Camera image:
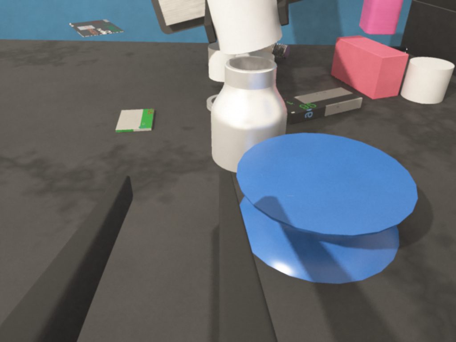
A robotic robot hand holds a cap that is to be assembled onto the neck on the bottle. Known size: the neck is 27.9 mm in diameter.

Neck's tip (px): [250, 63]
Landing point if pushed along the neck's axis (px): [250, 65]
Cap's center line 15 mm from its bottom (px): [244, 12]
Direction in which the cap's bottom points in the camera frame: [0.24, 0.81, 0.54]
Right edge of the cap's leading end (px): [282, 35]
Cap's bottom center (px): [250, 43]
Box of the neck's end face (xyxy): [225, 56, 275, 71]
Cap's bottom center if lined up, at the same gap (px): [251, 41]
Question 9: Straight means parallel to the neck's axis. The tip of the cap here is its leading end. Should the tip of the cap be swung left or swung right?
It should be swung left.
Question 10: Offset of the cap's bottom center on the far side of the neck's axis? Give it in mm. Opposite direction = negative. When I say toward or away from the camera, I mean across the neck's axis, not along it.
-3
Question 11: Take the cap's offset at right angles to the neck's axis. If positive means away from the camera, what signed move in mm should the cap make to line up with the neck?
+3 mm
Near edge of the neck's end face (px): [250, 71]
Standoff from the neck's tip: 11 mm
